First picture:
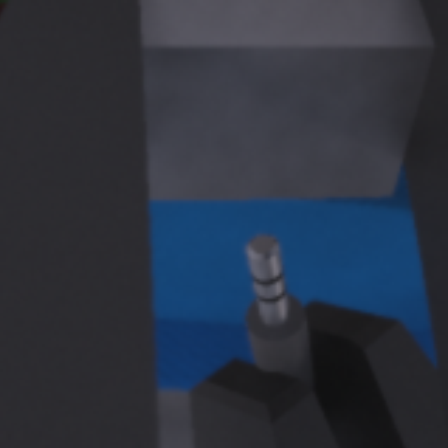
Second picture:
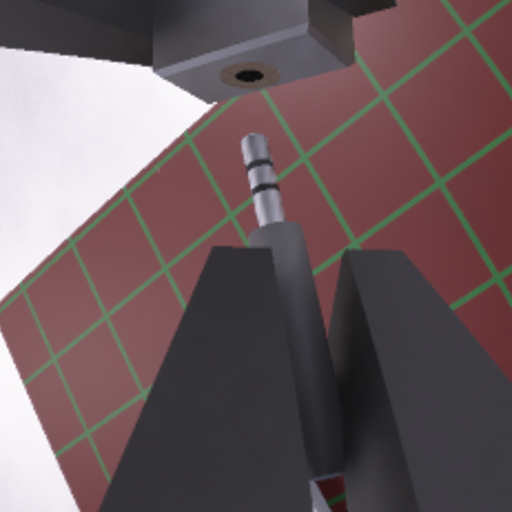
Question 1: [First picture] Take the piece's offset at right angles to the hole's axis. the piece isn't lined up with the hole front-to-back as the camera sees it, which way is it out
forward, toward the camera
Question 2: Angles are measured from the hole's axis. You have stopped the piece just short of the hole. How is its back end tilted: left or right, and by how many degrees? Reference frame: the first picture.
Right, 13°
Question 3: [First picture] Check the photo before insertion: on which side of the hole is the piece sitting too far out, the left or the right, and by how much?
The right, 3.4 mm
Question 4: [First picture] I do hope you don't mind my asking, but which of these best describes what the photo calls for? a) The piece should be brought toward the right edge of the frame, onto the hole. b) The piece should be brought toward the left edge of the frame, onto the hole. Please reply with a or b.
b
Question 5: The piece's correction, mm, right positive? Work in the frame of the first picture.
-3.4 mm
